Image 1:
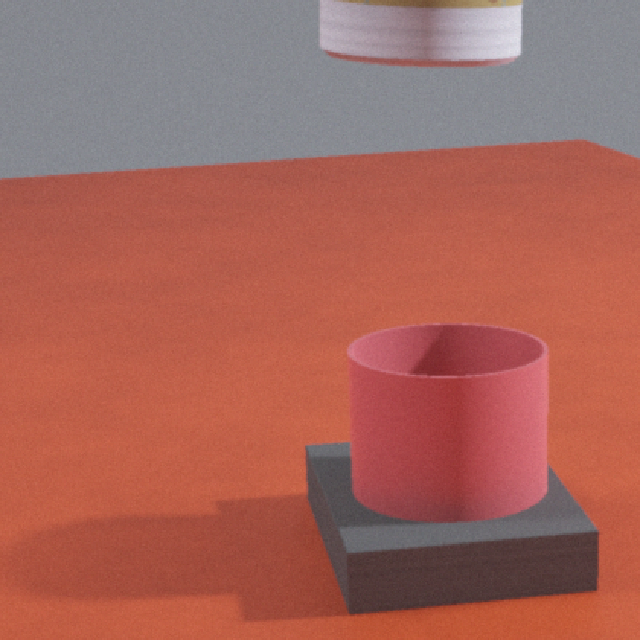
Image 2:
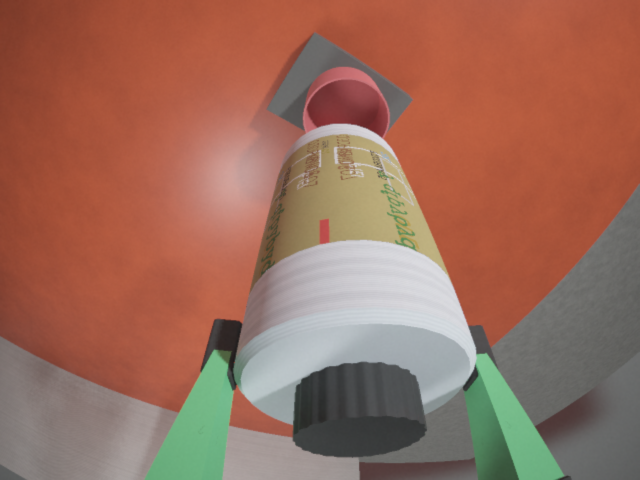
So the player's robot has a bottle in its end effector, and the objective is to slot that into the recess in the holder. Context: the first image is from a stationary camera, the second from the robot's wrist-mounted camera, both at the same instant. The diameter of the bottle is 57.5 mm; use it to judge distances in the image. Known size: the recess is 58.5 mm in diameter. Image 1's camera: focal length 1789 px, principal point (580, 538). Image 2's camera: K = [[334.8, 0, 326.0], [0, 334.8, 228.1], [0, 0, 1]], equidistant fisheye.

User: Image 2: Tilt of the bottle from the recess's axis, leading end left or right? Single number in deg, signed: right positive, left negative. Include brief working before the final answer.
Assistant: Leading end at (339, 180)
50 mm back along its center line: (345, 245)
If it were straight, that would be at (344, 249)
The difference has a component of 1.6 px right
At about 2.85 px/mm, that's 1.6 / 2.85 = 0.6 mm
Its back end leans asin(0.6 / 50) = 1° that way, so its leading end points left
So: -1
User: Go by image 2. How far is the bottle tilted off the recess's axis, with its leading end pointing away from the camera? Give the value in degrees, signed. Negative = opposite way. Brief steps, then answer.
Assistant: Leading end at (339, 180)
50 mm back along its center line: (345, 245)
If it were straight, that would be at (344, 249)
The difference has a component of 3.4 px towards the camera
At about 2.17 px/mm, that's 3.4 / 2.17 = 1.6 mm
Its back end leans asin(1.6 / 50) = 2° that way, so its leading end points away from the camera
So: 2
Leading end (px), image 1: (420, 56)
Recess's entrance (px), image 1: (448, 348)
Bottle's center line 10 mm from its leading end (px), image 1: (421, 20)
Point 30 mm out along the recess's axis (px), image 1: (446, 251)
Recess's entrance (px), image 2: (346, 119)
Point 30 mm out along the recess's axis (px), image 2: (349, 134)
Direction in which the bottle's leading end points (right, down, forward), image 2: [-0.01, -0.58, 0.82]
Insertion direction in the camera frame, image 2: [0.00, -0.60, 0.80]
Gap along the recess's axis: 86.2 mm
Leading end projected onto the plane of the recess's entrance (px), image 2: (335, 121)
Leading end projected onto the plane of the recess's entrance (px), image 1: (426, 345)
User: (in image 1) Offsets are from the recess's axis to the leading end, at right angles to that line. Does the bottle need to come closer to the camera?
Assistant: Yes.
